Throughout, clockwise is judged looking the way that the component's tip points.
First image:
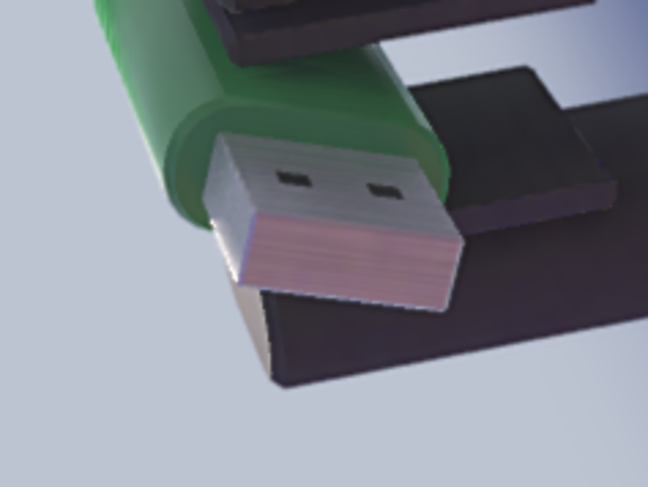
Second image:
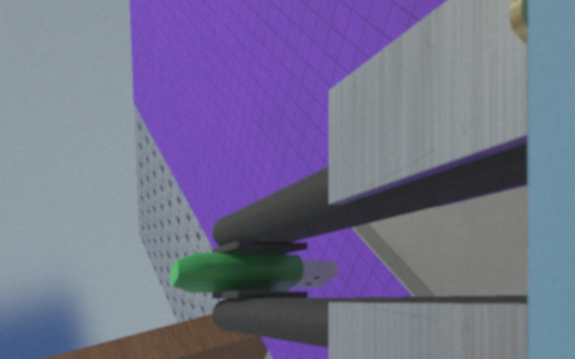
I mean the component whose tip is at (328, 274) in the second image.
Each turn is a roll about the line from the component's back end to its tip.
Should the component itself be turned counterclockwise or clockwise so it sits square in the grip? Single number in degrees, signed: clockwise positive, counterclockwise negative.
19.2
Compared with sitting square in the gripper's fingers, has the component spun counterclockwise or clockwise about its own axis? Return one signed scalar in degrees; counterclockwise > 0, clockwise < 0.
19.2
